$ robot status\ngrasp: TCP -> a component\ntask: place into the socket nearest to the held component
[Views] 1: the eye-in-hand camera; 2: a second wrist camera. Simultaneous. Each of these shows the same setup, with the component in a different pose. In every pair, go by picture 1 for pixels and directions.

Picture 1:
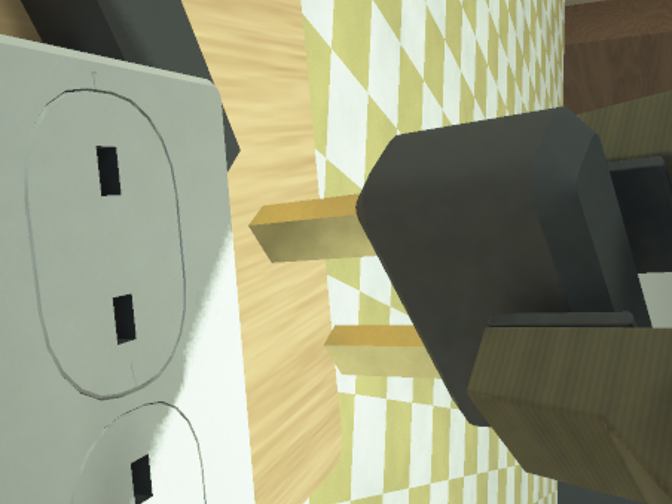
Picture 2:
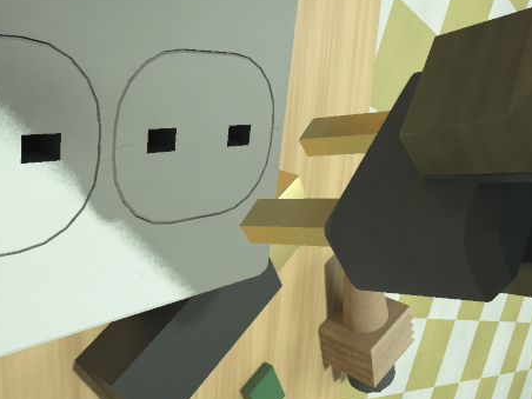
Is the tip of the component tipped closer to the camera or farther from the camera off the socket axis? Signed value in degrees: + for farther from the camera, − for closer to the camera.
+15
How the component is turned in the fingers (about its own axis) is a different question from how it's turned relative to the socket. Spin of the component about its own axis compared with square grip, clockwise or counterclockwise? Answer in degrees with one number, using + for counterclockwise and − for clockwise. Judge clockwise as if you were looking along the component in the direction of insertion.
-10

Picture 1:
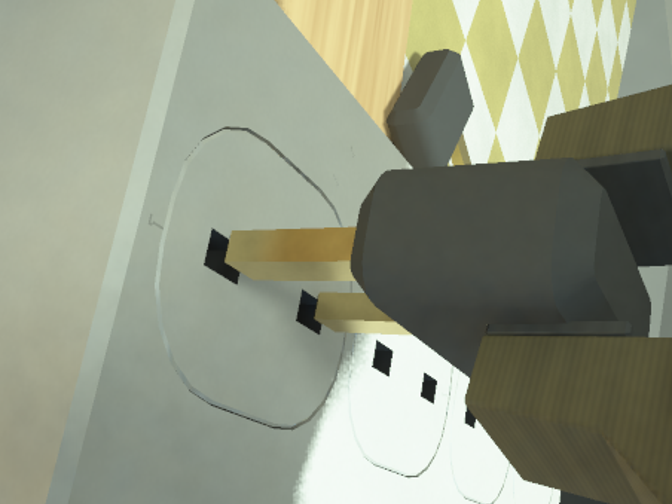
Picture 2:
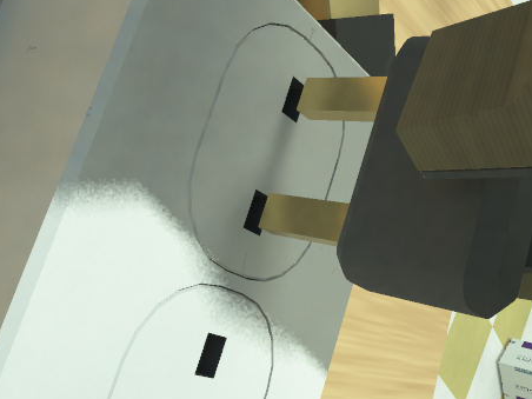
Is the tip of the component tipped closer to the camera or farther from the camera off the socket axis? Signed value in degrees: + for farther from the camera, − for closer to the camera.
0
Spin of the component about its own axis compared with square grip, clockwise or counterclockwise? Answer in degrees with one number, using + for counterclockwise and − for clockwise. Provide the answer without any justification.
+17

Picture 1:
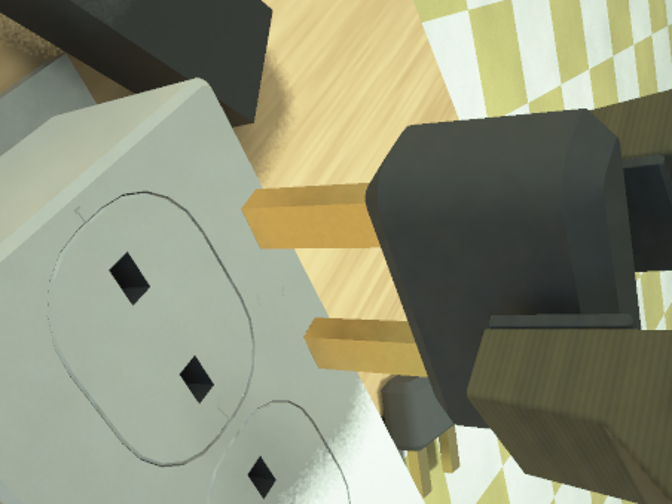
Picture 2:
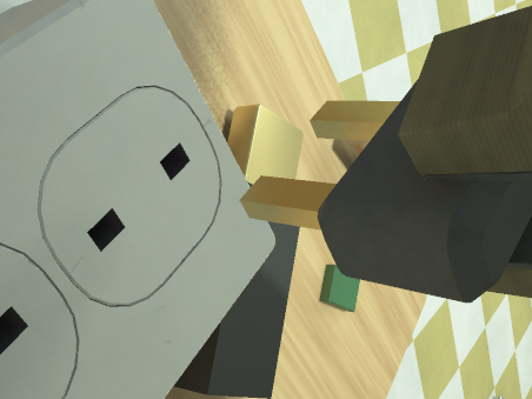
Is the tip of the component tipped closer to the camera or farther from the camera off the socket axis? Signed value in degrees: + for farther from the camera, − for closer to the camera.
-6
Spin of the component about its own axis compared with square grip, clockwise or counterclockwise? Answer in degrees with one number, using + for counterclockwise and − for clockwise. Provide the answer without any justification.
-12

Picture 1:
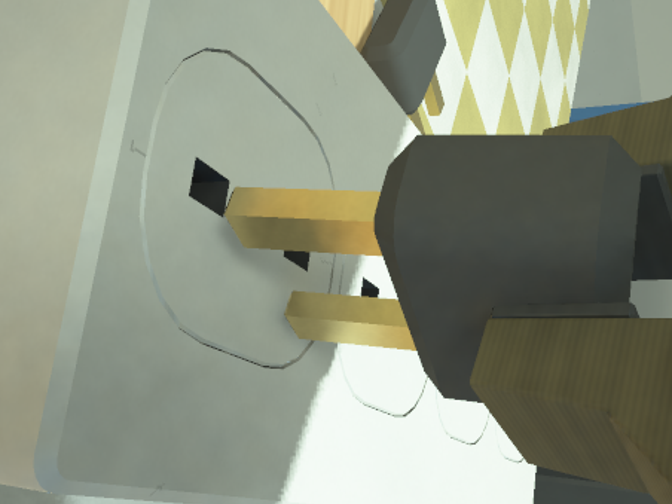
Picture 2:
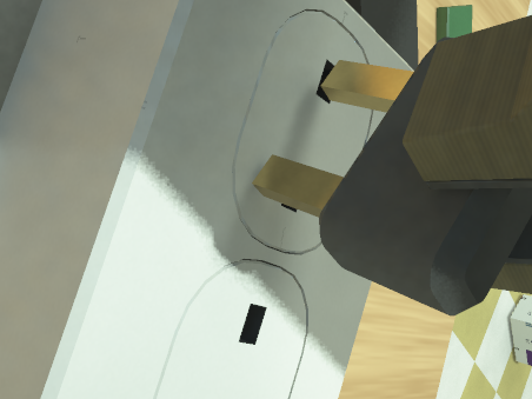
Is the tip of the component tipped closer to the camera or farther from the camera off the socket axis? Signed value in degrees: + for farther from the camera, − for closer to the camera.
-6
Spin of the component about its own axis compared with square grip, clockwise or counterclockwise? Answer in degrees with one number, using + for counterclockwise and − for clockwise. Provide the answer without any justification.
+3
